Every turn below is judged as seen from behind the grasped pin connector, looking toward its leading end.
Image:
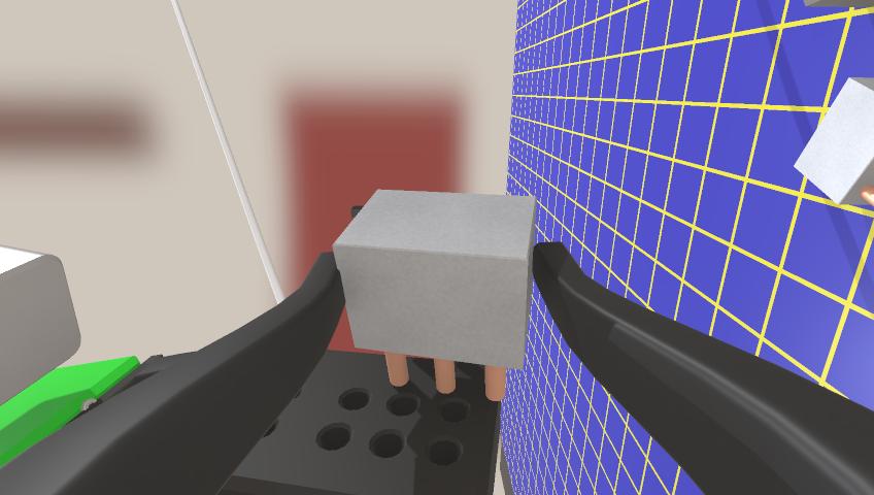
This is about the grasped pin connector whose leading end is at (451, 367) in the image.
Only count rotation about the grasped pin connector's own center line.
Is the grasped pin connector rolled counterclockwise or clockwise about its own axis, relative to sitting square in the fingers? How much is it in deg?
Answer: Clockwise, 15°
